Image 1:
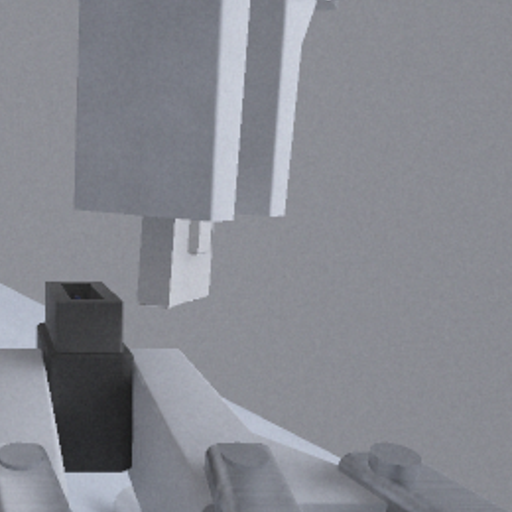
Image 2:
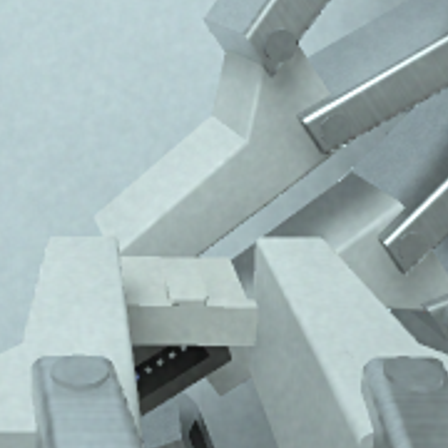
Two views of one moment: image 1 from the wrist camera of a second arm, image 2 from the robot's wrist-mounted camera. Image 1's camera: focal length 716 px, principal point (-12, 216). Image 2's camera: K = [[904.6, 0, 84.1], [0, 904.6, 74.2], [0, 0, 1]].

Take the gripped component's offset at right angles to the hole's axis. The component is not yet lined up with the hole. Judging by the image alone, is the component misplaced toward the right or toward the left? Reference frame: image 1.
Toward the right
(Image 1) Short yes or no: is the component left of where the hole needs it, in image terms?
No
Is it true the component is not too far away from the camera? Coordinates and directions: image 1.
Yes
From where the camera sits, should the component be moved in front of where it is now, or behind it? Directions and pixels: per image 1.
behind
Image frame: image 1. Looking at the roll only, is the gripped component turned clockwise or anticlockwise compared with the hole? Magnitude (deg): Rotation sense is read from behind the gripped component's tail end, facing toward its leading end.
Clockwise, 36 degrees
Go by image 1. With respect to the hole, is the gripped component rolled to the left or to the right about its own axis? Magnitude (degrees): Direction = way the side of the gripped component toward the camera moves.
Left, 36 degrees
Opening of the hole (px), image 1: (81, 291)
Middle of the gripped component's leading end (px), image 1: (174, 300)
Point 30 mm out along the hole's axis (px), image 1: (82, 95)
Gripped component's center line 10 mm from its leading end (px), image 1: (179, 229)
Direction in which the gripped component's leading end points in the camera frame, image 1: [-0.05, 1.00, 0.07]
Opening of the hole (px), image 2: (155, 372)
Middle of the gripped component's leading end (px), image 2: (173, 271)
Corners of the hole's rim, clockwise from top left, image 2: (100, 388), (191, 330), (210, 356), (120, 413)
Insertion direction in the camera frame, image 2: [-0.04, -0.25, 0.97]
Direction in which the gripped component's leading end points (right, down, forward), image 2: [-0.02, -0.20, 0.98]
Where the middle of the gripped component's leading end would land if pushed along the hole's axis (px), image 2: (172, 270)
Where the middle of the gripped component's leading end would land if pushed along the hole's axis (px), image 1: (174, 303)
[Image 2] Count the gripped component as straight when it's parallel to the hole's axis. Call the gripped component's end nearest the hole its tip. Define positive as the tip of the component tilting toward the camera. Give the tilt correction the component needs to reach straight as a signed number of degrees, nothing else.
3
